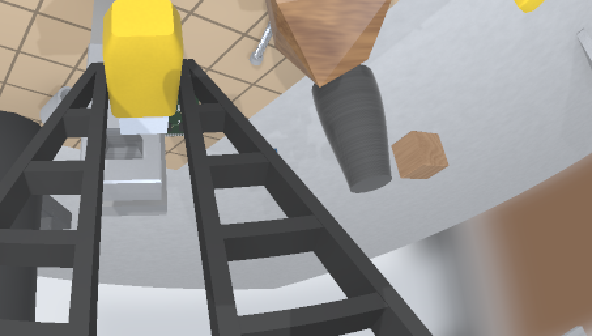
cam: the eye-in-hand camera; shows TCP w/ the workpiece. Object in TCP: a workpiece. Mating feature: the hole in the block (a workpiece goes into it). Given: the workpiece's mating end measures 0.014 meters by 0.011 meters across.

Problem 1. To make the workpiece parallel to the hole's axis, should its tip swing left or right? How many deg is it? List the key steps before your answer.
Tip at (143, 118)
30 mm back along its center line: (142, 66)
If it were straight, that would be at (140, 57)
The difference has a component of 1.1 px right
At about 3.98 px/mm, that's 1.1 / 3.98 = 0.3 mm
Its tail end leans asin(0.3 / 30) = 1° that way, so its tip points left
Answer: 1° right
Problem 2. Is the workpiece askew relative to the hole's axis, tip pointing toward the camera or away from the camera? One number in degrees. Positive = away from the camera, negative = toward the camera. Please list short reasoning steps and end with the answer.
If it were straight, the workpiece would be seen about 31° from end-on
It's seen about 26° from end-on
Its tail end leans 31 - 26 = 5° toward the camera, so its tip points away from the camera
Answer: 5
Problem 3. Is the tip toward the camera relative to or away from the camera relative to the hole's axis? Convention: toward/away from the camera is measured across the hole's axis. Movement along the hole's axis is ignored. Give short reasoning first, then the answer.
Tip at (143, 118), hole at (120, 143)
Gap along the axis ≈ 9.7 mm
Pushed straight in, it lands at (143, 133)
Its miss has a component of 8.1 px away from the camera
Scale that way ≈ 2.7 px/mm
Offset = 8.1 / 2.7 = 3.0 mm
Answer: away
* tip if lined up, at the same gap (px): (118, 128)
